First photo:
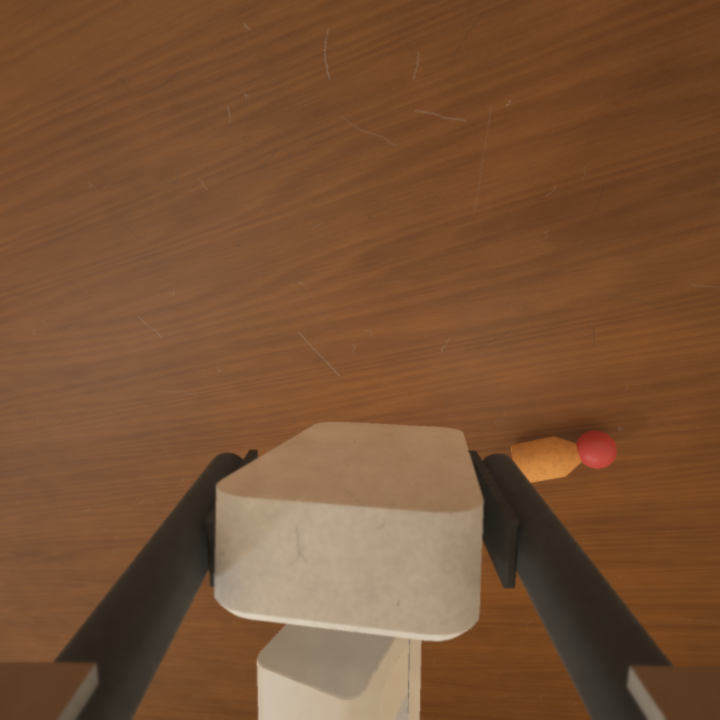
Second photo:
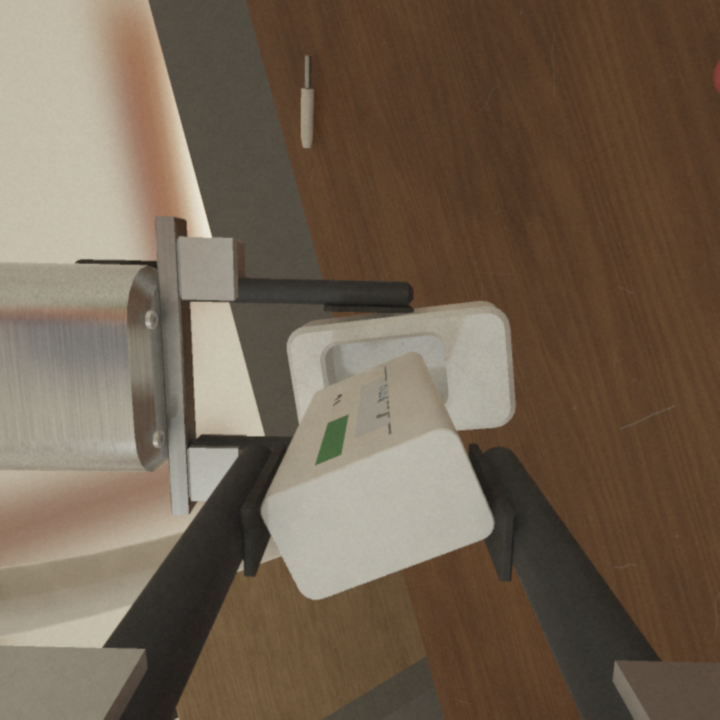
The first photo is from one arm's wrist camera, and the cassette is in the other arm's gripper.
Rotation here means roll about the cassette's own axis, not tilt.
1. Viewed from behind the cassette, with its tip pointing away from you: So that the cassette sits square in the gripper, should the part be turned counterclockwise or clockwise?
clockwise
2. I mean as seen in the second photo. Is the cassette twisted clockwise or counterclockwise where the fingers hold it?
counterclockwise
